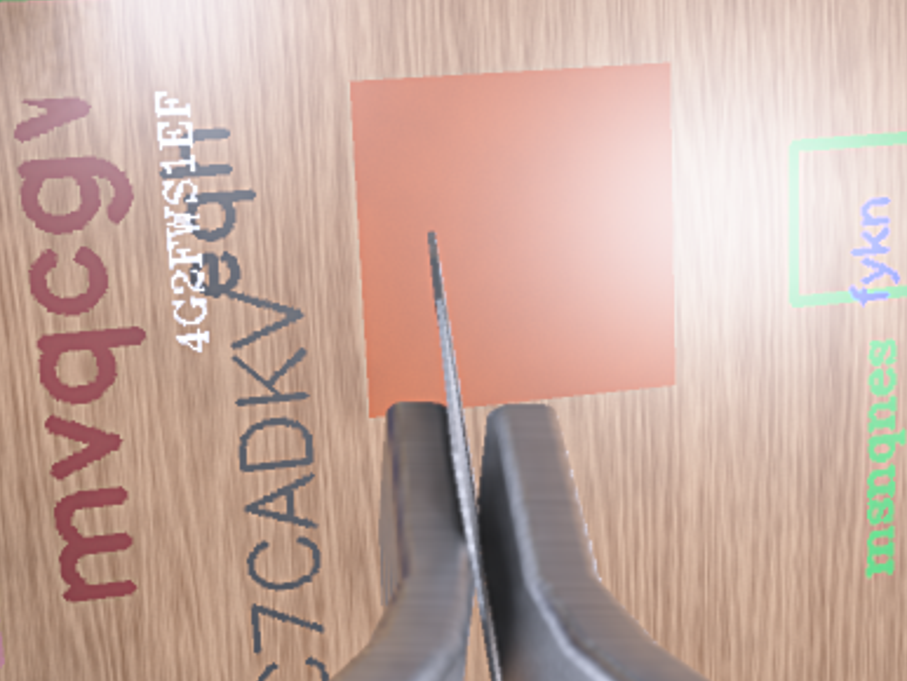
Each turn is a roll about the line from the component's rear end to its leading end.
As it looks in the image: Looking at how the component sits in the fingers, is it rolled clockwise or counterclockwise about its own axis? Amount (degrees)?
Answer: Counterclockwise, 12 deg
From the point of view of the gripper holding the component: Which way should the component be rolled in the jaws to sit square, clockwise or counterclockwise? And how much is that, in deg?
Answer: Clockwise, 12 deg
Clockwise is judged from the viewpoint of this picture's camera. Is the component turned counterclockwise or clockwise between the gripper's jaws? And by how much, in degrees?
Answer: Counterclockwise, 12 deg
